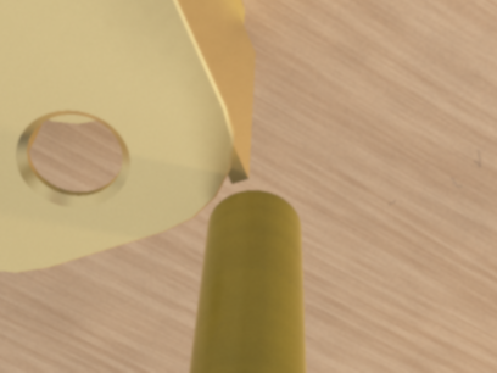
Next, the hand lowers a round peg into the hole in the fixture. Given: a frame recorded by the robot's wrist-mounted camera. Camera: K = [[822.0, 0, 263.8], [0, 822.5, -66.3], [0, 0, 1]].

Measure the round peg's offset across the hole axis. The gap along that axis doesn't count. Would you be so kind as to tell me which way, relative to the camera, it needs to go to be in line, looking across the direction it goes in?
Toward the camera
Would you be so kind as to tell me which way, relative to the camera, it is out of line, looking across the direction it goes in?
Away from the camera
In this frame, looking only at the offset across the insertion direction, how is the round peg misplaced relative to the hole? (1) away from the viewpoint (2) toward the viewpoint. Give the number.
1
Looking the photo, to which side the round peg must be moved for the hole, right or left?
Left
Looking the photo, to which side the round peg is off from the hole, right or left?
Right
